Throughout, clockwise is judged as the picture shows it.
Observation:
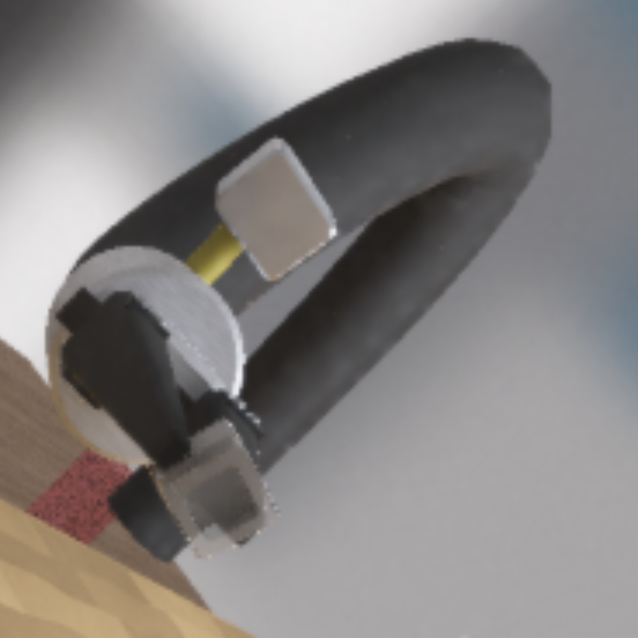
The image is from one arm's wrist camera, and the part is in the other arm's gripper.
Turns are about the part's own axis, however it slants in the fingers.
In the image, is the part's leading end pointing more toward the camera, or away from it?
Toward
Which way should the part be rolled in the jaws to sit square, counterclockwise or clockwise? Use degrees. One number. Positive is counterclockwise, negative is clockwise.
15
